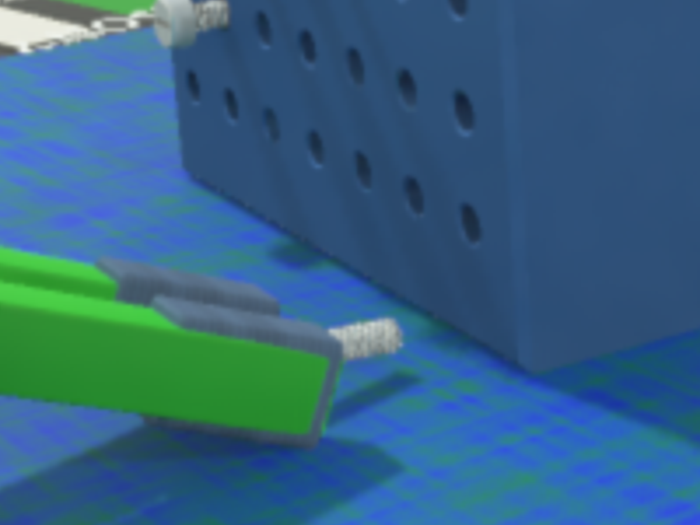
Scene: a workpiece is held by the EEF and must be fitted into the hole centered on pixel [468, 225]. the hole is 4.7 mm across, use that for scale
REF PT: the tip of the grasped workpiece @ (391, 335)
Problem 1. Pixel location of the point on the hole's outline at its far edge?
(460, 227)
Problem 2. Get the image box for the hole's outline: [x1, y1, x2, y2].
[458, 205, 479, 244]
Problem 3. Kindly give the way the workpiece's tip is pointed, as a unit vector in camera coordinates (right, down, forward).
[0.75, -0.07, 0.66]
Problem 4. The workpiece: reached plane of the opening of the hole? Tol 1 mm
No
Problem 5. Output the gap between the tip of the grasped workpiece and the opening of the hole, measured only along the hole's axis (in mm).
10.5 mm
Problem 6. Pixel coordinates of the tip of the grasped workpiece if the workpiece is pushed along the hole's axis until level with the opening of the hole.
(468, 315)
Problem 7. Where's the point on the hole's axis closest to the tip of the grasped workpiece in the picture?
(390, 243)
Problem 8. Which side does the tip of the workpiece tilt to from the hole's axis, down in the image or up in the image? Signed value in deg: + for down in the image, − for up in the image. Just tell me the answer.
+3
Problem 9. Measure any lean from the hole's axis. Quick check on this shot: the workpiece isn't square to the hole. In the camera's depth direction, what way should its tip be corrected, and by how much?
Toward the camera, 15°
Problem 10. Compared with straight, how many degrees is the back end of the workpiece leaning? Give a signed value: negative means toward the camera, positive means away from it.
-15°
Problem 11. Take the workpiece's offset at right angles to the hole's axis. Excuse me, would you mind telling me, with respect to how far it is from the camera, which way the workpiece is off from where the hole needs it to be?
Too far from the camera
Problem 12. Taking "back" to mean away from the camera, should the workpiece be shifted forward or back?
forward
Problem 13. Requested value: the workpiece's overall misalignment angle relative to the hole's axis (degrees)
15°
